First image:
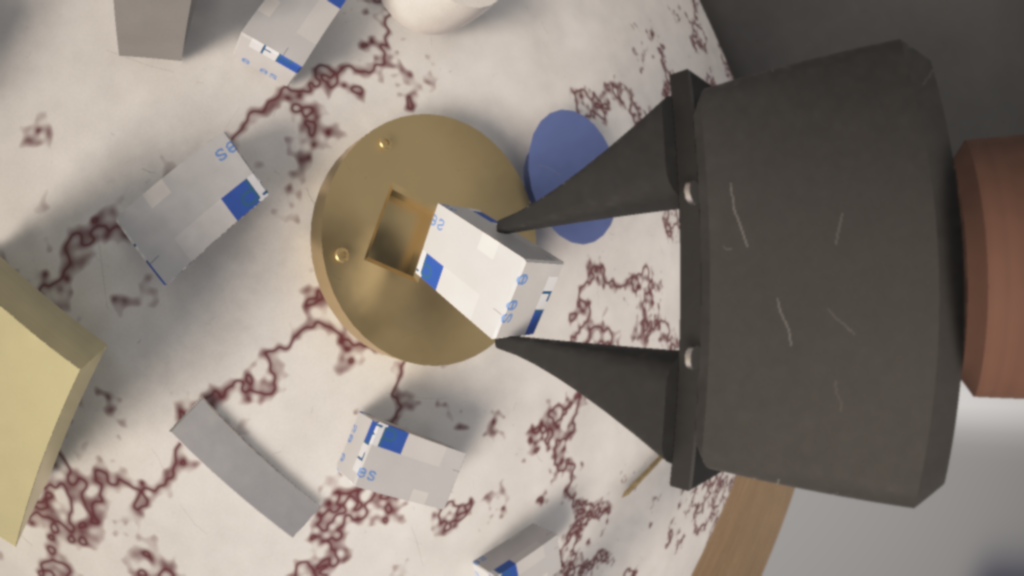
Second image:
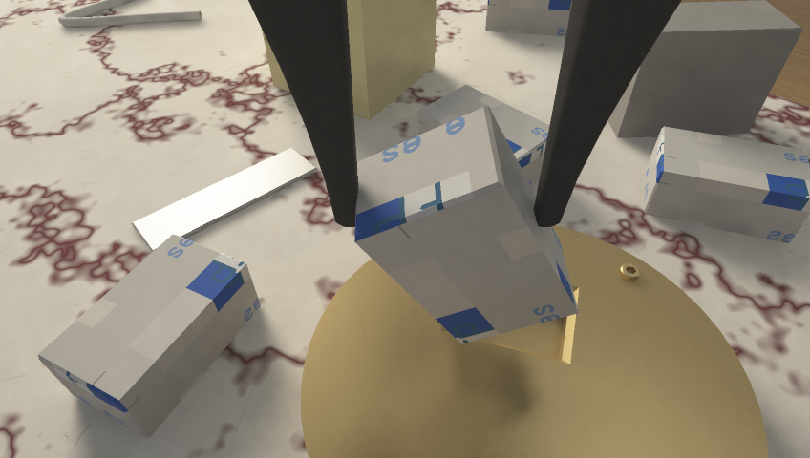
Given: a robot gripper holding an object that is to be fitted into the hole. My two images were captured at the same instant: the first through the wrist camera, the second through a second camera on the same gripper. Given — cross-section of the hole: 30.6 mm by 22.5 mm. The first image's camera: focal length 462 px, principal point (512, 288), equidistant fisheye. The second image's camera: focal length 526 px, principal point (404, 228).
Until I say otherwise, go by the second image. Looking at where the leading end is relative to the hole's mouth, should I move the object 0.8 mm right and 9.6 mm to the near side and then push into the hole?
Not yet. That move goes the wrong way. Swing the object's back end 24° right and 15° to the far side, pivoting on its leading end. Roll it 18° clockwise, as seen from its back end. Shift the object 0.8 mm right and 9.6 mm to the far side. Then guide it straight in.

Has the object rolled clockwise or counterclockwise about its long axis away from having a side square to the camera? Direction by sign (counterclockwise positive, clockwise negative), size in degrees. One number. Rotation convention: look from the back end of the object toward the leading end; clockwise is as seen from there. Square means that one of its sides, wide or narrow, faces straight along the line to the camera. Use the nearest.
-23

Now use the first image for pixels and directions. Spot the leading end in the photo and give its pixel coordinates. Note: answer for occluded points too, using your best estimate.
(446, 239)

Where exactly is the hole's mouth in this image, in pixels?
(404, 232)

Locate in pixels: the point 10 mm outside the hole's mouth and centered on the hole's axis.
(416, 230)

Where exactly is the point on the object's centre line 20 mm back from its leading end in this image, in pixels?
(476, 261)

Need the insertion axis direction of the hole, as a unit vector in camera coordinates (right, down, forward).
[-0.66, 0.00, 0.75]

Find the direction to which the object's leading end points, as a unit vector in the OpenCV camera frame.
[-0.65, -0.47, 0.59]

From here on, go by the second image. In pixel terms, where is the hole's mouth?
(512, 308)

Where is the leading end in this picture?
(512, 293)

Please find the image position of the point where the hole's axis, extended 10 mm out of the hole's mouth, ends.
(517, 285)

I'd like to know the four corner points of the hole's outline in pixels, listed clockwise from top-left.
(468, 267), (571, 290), (563, 355), (449, 326)

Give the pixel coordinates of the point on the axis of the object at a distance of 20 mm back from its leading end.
(481, 251)

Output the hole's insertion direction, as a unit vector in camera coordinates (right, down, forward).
[0.01, 0.71, 0.71]

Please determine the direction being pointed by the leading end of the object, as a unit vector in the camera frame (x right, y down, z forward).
[0.48, 0.54, 0.69]

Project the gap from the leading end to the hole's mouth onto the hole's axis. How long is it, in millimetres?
18.3 mm

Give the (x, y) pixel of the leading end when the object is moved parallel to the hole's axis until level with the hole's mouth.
(503, 335)

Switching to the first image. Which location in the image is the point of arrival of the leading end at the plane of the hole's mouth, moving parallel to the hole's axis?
(422, 243)
